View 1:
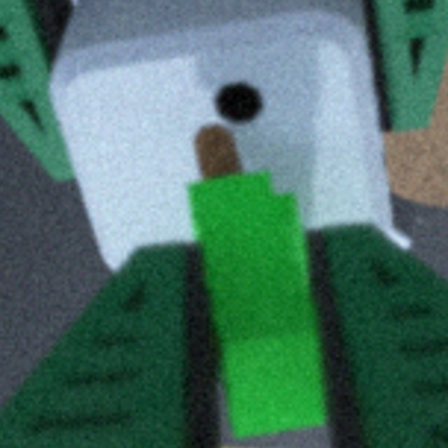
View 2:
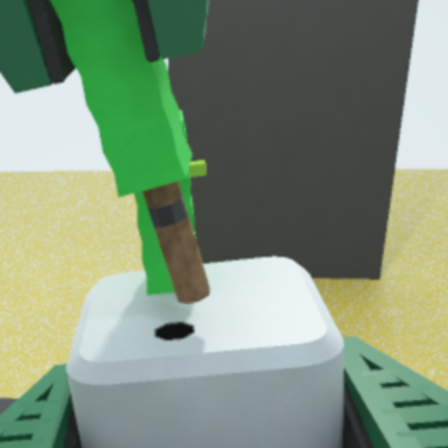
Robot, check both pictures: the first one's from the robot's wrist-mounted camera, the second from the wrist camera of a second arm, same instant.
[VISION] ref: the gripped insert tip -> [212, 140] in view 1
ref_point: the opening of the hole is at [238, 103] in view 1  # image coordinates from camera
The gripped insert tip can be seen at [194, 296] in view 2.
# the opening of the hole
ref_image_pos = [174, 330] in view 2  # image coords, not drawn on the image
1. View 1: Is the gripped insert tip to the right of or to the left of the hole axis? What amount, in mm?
2.1 mm left
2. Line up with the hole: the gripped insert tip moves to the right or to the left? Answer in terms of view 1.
right
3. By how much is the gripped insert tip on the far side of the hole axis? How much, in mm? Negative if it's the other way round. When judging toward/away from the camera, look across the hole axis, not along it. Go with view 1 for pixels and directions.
2.3
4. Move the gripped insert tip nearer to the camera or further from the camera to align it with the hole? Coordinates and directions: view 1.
nearer
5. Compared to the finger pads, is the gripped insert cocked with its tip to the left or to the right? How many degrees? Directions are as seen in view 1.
5.2 deg left
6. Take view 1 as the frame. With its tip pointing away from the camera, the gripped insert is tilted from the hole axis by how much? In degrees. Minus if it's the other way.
3.8
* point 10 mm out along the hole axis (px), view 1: [234, 162]
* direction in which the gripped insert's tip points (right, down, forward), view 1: [-0.08, -0.54, 0.84]
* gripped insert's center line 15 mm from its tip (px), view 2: [153, 165]
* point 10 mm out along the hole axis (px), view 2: [164, 245]
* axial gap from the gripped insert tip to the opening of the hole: 3.2 mm
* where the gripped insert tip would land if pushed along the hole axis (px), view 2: [197, 322]
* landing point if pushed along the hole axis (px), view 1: [214, 122]
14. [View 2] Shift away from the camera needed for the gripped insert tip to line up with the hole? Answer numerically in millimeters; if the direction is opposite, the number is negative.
-1.6
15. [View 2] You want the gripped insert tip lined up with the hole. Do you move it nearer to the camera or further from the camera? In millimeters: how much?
1.6 mm nearer
